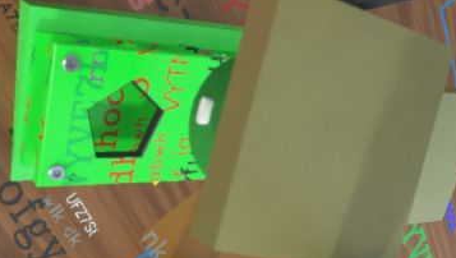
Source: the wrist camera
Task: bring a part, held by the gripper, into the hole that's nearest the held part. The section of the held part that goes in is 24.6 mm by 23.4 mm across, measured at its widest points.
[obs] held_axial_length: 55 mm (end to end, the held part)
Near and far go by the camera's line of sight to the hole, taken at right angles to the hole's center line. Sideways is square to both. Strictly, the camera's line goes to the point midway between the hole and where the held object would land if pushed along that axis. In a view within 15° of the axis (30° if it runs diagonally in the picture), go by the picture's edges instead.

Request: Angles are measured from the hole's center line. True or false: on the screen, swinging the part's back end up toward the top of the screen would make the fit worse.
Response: True
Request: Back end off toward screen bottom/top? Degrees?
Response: Toward screen top, 8°
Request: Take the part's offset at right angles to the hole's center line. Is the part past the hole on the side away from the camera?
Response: Yes
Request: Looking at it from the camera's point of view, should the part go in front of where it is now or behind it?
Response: front
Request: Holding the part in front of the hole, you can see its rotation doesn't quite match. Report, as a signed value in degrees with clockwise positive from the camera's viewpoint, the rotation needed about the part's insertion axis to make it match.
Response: -11 degrees
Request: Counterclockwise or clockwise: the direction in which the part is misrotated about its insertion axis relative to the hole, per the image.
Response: clockwise
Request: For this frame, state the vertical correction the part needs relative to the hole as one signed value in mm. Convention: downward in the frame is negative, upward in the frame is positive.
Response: -18 mm
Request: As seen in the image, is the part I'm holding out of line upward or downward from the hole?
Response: upward
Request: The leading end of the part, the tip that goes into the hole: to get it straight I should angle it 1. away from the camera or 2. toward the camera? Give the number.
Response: 2
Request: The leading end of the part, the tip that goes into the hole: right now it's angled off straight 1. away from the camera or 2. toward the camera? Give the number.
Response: 1
